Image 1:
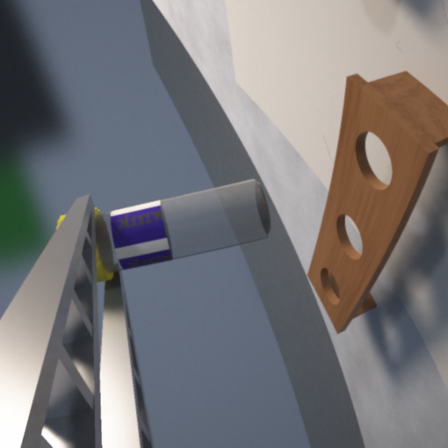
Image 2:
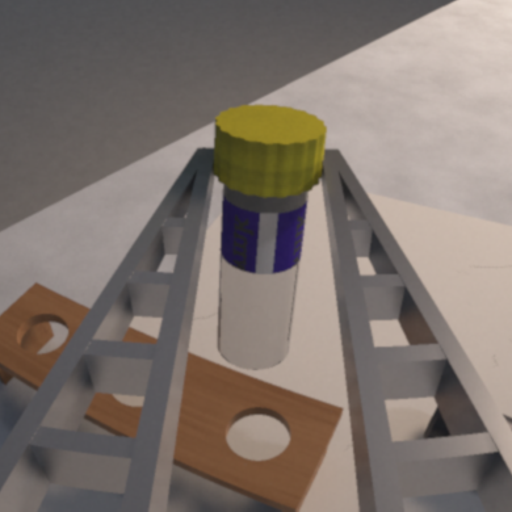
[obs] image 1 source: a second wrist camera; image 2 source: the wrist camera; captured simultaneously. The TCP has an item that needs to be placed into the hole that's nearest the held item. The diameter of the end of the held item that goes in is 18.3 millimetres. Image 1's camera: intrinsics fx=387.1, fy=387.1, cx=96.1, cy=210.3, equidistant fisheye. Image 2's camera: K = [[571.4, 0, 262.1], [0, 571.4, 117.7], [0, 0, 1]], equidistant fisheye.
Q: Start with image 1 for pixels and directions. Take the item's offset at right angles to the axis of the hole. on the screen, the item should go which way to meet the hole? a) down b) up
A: b
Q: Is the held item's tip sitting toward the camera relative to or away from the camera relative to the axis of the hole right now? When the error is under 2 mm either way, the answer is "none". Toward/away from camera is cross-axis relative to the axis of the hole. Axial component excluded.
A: none
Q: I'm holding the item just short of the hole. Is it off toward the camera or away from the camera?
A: It's off away from the camera.
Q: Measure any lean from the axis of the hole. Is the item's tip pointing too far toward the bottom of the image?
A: Yes
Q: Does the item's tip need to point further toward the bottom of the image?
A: No
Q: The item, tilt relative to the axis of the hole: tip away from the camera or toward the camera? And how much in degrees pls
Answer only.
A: 5 degrees toward
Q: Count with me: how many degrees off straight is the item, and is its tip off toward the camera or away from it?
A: 5 degrees, toward the camera.
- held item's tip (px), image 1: (262, 208)
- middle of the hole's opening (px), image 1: (372, 160)
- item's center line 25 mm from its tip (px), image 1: (183, 226)
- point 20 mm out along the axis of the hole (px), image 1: (326, 179)
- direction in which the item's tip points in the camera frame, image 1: [0.95, -0.22, -0.21]
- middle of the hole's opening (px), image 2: (258, 433)
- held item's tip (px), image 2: (252, 347)
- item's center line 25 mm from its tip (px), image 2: (259, 268)
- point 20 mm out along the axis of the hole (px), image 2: (258, 398)
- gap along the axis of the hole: 43.6 mm
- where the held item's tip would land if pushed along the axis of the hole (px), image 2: (253, 432)
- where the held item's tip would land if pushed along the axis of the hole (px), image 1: (372, 164)
